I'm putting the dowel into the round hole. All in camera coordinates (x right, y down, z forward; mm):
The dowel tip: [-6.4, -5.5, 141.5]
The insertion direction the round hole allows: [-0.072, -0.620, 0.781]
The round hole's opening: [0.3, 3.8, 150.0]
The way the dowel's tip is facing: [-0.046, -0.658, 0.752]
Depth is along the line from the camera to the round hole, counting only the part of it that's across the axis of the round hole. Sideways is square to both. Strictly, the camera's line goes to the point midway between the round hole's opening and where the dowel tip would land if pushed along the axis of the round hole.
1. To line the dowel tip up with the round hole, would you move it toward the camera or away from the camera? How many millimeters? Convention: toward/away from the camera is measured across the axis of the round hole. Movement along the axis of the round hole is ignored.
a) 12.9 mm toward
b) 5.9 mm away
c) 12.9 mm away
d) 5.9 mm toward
c

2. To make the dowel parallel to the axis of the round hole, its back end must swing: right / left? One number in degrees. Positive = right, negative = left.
2

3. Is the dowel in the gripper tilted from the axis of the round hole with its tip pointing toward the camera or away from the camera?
Toward

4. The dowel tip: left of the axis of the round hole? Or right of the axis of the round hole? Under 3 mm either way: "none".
Left
